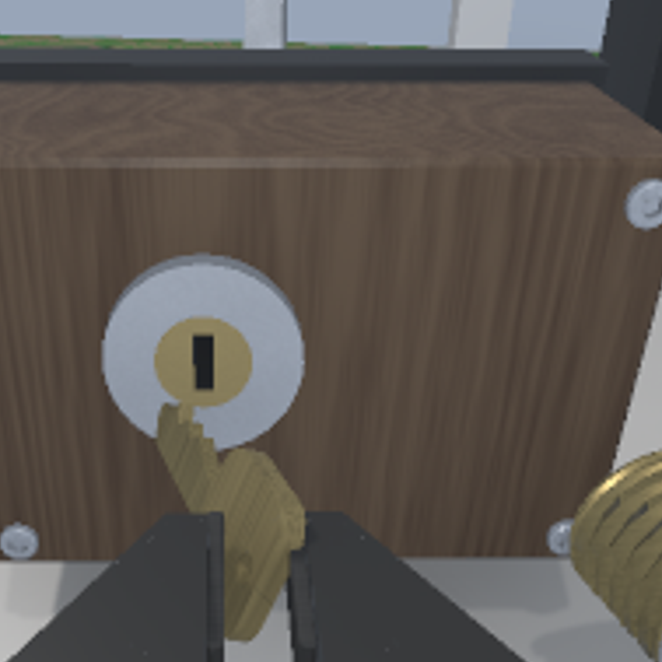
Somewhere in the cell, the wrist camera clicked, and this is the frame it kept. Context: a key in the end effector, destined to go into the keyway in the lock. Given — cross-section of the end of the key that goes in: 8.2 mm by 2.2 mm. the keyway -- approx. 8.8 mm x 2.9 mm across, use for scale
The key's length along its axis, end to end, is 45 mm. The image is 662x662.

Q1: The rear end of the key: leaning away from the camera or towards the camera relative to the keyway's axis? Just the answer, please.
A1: towards

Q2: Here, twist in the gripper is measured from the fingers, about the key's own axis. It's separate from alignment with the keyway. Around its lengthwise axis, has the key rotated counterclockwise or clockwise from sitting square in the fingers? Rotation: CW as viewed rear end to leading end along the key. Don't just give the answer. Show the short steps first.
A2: Across its leading end, its midline runs from (164, 418) to (170, 403)
Square in the fingers, that would run from (167, 418) to (167, 403)
So it's rolled about 23° clockwise
Answer: clockwise

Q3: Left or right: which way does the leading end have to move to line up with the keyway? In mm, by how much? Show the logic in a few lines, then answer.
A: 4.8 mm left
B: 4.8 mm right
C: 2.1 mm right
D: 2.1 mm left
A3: Leading end at (167, 411), keyway at (203, 363)
Gap along the axis ≈ 1.8 mm
Pushed straight in, it lands at (167, 405)
Its miss has a component of 33.2 px left
Scale that way ≈ 6.86 px/mm
Offset = 33.2 / 6.86 = 4.8 mm
Answer: B

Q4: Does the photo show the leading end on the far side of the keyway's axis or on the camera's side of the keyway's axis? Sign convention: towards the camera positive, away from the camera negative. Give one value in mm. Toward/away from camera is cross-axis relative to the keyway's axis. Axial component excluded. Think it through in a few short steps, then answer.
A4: Leading end at (167, 411), keyway at (203, 363)
Gap along the axis ≈ 1.8 mm
Pushed straight in, it lands at (167, 405)
Its miss has a component of 44.6 px away from the camera
Scale that way ≈ 6.21 px/mm
Offset = 44.6 / 6.21 = 7.2 mm
Answer: -7.2

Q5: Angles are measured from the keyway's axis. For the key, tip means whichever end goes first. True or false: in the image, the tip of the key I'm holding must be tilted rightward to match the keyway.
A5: True

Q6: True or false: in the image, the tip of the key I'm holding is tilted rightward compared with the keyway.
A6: False

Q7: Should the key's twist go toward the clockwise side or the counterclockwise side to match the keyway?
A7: counterclockwise
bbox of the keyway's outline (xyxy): [192, 334, 213, 391]
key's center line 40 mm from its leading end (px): (254, 567)
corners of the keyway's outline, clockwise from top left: (192, 334), (213, 334), (213, 390), (194, 391)
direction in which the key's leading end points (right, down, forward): [-0.31, -0.57, 0.76]
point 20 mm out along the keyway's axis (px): (201, 431)
